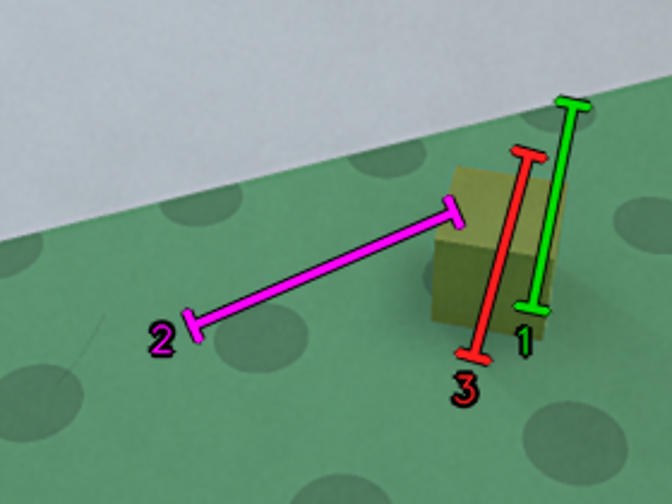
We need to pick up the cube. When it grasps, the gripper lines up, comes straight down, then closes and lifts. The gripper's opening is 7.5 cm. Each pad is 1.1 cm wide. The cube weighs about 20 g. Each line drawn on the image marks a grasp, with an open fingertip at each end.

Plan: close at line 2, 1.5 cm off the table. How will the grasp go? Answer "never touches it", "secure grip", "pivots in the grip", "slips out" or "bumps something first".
bumps something first
